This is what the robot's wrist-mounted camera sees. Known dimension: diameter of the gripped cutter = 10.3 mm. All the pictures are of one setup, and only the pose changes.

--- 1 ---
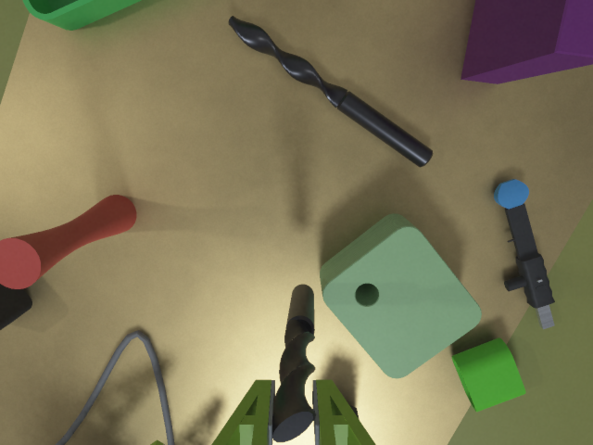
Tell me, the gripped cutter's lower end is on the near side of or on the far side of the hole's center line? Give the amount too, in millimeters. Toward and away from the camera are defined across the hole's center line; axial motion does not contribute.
near side, 7.0 mm
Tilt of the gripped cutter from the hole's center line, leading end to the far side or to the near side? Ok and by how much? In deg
far side, 7 degrees

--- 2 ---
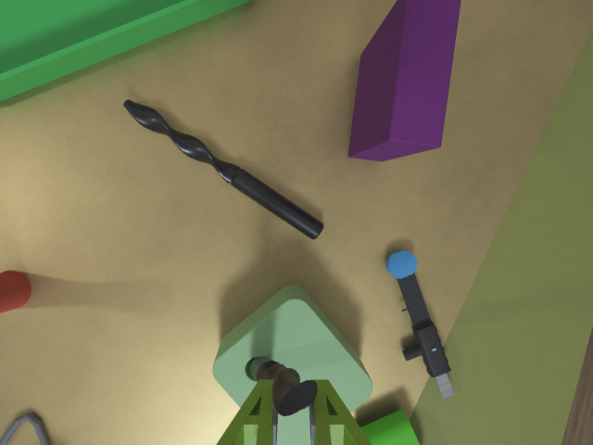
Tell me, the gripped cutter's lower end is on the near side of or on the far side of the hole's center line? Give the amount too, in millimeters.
near side, 1.9 mm
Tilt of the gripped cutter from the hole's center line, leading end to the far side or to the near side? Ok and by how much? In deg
far side, 19 degrees

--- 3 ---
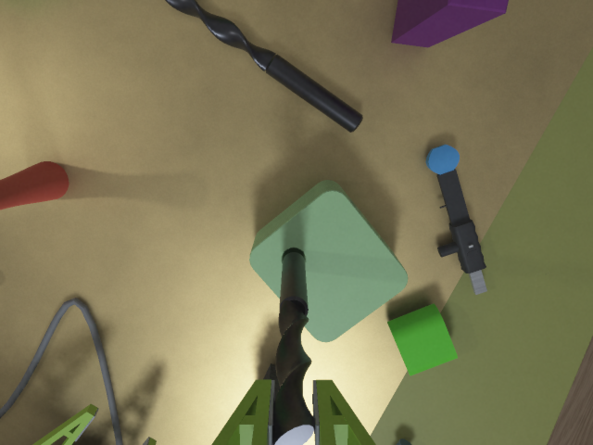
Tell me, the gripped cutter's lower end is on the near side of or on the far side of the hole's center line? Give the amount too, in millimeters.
0.0 mm
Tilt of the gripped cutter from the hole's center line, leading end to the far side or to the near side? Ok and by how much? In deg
0 degrees

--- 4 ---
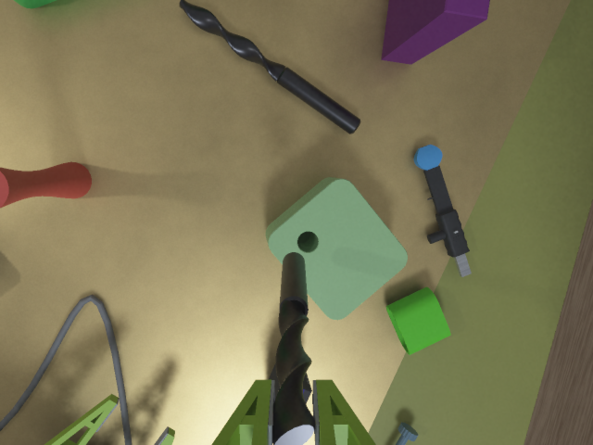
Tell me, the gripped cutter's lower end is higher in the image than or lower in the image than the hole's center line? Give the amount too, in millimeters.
lower, 4.5 mm
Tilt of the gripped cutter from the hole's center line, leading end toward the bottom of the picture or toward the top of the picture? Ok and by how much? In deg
up, 7 degrees

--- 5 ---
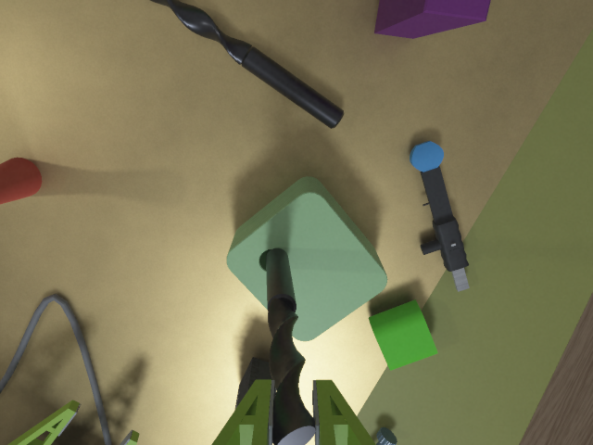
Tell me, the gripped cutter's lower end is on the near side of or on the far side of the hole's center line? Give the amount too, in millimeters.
near side, 2.1 mm
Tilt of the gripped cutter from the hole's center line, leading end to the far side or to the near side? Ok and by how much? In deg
far side, 4 degrees

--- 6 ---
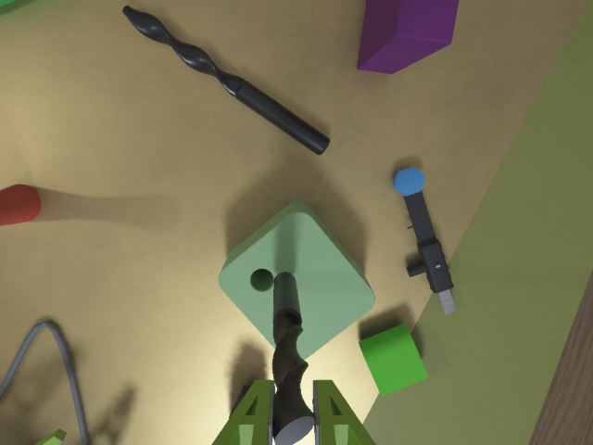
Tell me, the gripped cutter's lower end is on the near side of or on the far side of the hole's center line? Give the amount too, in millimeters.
near side, 1.6 mm
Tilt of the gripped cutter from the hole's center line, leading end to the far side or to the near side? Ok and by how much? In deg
far side, 3 degrees

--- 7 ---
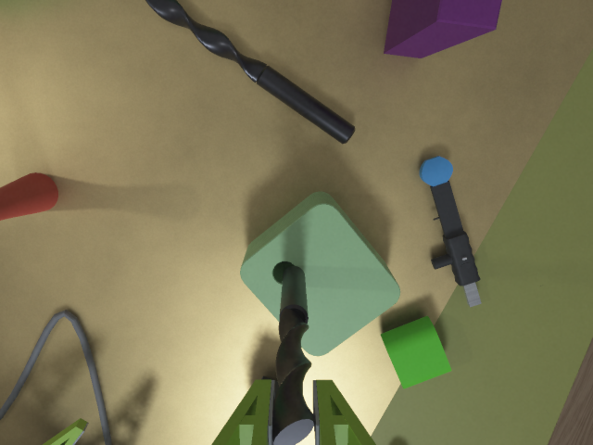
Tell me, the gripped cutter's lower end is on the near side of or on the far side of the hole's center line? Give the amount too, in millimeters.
far side, 1.2 mm
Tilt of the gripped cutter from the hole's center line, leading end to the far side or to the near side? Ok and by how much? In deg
far side, 4 degrees

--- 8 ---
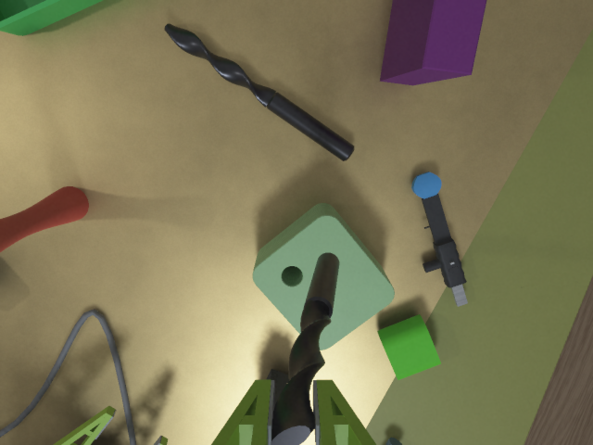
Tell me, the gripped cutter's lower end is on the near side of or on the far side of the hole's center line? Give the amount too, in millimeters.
near side, 15.2 mm
